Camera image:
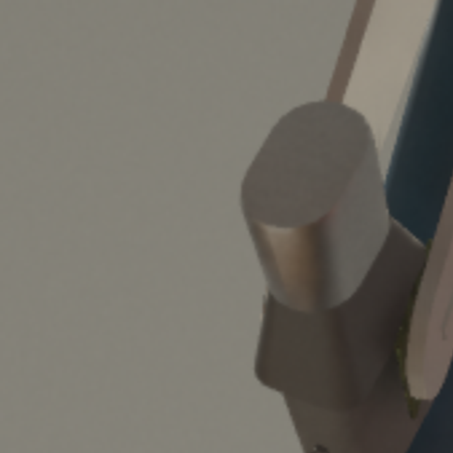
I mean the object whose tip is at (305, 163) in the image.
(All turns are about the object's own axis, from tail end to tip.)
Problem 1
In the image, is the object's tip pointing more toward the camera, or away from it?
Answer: toward
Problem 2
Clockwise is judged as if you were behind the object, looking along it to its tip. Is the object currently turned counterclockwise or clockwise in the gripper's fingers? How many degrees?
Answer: 11° counterclockwise
